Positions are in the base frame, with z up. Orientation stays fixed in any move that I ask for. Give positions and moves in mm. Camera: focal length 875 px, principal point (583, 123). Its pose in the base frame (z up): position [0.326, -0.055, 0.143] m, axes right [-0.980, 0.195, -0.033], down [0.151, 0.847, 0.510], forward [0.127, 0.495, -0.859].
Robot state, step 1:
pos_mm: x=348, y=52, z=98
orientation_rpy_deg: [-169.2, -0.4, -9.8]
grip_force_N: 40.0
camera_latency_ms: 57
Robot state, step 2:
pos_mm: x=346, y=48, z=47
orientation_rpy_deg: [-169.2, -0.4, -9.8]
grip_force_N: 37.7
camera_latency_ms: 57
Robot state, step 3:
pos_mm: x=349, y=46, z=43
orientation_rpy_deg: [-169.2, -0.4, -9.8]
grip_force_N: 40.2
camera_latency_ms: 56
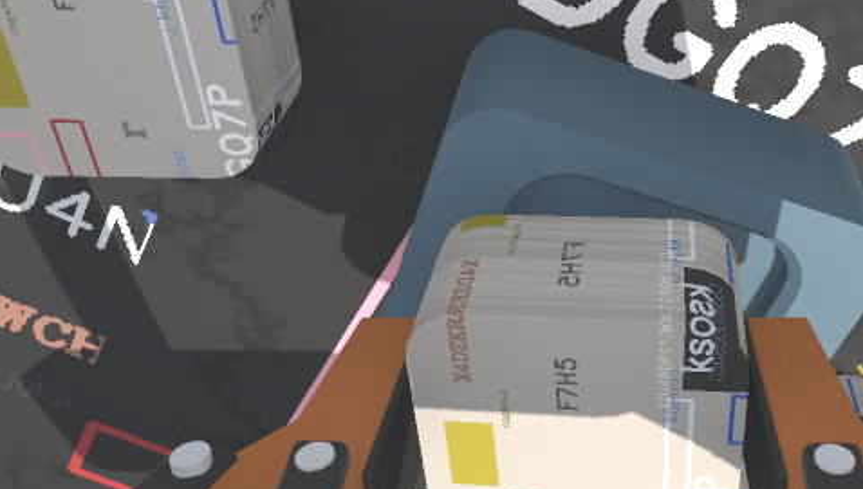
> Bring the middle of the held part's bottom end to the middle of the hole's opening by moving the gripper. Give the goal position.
x=344, y=49, z=38
